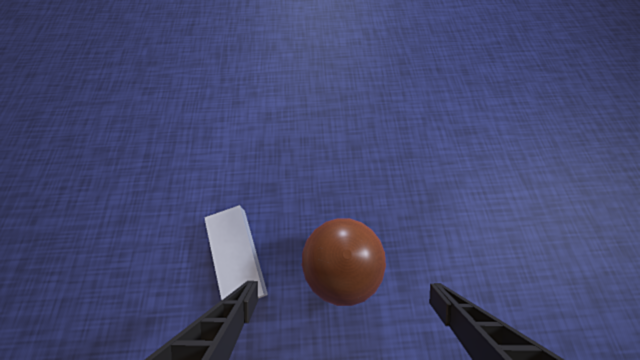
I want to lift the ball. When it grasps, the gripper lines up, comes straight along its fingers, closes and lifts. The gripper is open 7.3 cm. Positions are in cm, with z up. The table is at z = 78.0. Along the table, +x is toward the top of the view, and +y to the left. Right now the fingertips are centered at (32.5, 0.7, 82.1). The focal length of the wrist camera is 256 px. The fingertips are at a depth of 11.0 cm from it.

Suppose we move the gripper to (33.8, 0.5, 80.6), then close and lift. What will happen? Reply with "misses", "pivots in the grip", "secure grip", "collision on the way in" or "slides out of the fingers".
secure grip

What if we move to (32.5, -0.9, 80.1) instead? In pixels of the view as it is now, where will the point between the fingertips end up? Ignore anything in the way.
(370, 292)

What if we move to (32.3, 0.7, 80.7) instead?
(340, 296)
